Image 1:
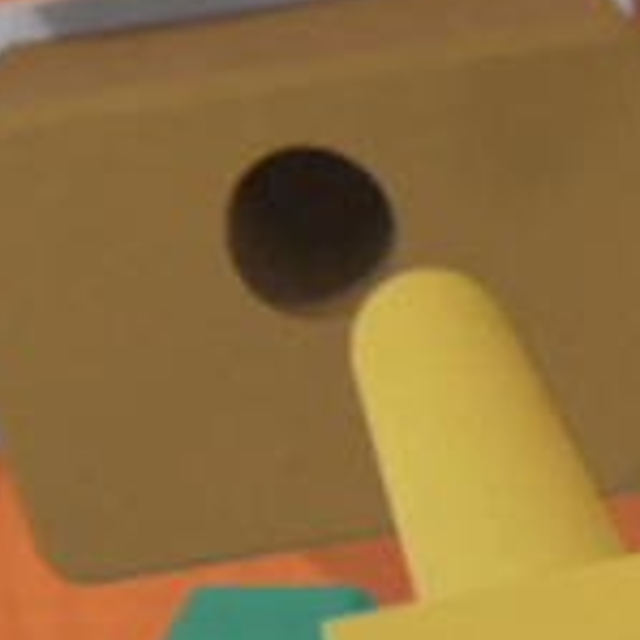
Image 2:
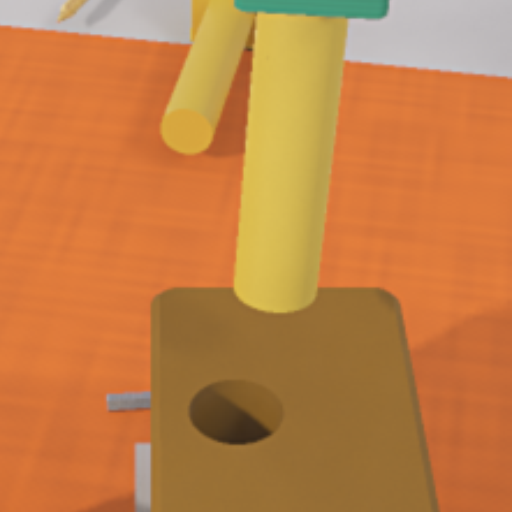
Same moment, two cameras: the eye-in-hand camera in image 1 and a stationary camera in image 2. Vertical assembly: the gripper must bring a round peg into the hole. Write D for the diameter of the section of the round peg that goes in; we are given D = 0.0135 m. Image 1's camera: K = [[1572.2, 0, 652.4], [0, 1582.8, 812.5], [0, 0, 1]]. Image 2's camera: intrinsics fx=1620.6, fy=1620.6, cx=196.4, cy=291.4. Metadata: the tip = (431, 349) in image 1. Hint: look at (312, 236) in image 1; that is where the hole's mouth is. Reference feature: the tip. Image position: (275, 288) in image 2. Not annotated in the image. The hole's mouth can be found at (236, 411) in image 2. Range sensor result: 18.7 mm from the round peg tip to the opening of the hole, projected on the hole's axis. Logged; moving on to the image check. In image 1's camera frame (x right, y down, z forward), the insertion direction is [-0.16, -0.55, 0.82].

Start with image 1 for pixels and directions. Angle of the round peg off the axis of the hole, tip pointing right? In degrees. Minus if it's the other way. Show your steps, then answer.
Tip at (431, 349)
30 mm back along its center line: (489, 496)
If it were straight, that would be at (449, 485)
The difference has a component of 39.0 px right
At about 14.27 px/mm, that's 39.0 / 14.27 = 2.7 mm
Its back end leans asin(2.7 / 30) = 5° that way, so its tip points left
Answer: -5

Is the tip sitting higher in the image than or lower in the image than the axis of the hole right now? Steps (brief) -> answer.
Tip at (431, 349), hole at (312, 236)
Gap along the axis ≈ 18.7 mm
Pushed straight in, it lands at (422, 287)
Its miss has a component of 56.4 px toward the bottom of the picture
Scale that way ≈ 11.01 px/mm
Offset = 56.4 / 11.01 = 5.1 mm
Answer: lower

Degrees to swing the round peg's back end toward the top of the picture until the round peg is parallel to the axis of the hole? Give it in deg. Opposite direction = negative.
2

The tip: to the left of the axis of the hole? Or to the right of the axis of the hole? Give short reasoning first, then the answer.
Tip at (431, 349), hole at (312, 236)
Gap along the axis ≈ 18.7 mm
Pushed straight in, it lands at (422, 287)
Its miss has a component of 105.2 px right
Scale that way ≈ 10.76 px/mm
Offset = 105.2 / 10.76 = 9.8 mm
Answer: right
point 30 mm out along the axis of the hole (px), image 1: (304, 336)
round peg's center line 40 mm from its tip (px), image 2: (297, 66)
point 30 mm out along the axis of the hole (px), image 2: (241, 268)
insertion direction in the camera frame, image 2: [-0.01, 0.78, 0.63]
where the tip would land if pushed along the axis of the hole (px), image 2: (270, 374)

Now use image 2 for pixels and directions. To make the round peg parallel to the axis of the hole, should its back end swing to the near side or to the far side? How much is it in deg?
near side, 5°

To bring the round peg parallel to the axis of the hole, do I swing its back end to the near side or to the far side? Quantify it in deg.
near side, 5°
